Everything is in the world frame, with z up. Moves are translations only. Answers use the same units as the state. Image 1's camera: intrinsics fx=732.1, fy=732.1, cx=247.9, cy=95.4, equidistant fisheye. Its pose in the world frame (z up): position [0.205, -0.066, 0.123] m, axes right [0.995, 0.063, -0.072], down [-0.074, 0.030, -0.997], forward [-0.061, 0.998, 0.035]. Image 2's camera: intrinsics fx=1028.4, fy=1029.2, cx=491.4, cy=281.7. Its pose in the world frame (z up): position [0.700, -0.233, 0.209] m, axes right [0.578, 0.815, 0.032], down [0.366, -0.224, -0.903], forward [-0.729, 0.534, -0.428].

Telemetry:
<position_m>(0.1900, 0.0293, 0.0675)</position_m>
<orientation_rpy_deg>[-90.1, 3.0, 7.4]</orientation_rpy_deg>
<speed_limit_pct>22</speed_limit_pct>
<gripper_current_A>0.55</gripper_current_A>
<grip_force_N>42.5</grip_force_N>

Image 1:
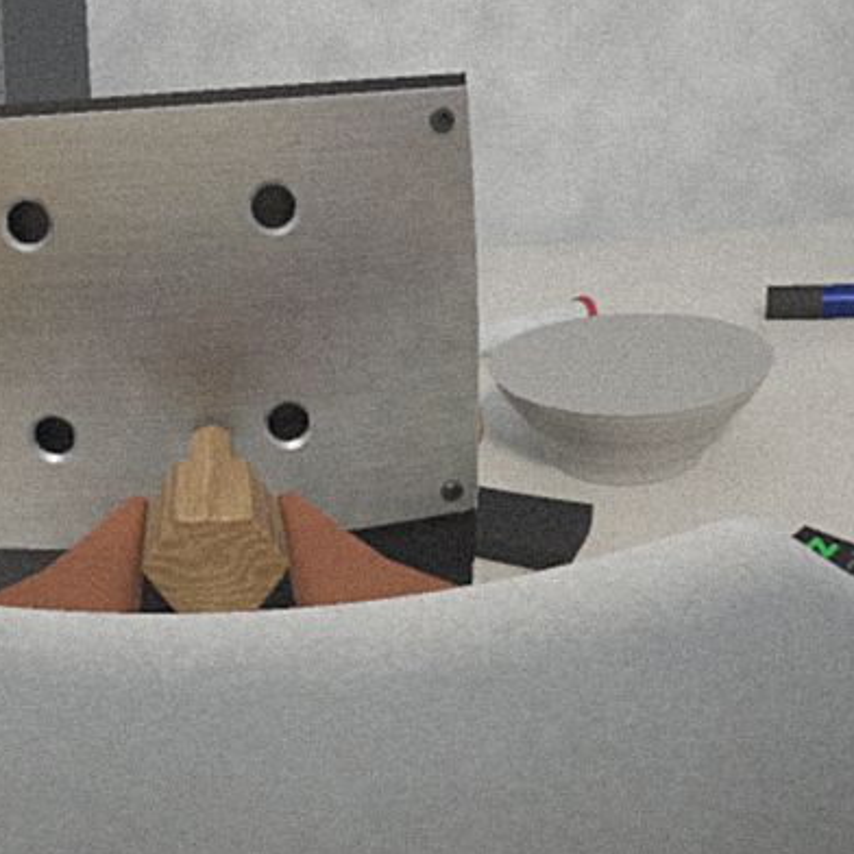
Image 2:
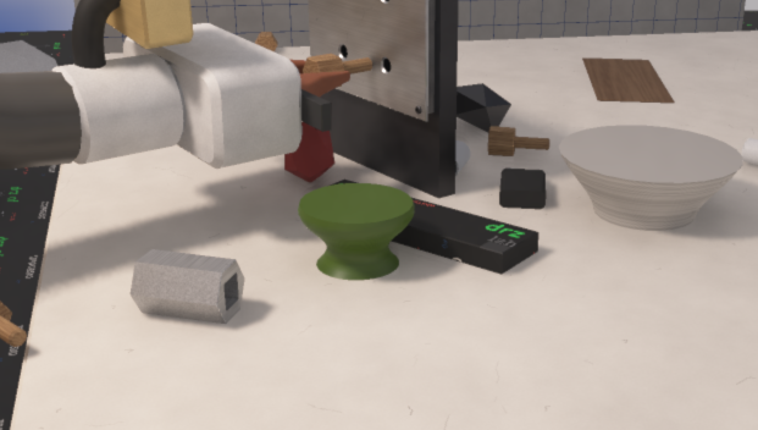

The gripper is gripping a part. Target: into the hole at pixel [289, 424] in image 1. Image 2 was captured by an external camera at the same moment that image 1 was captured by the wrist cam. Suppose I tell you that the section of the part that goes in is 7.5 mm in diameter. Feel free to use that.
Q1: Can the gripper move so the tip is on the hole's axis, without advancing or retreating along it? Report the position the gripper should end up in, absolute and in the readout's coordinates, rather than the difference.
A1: (0.2034, 0.0310, 0.0691)
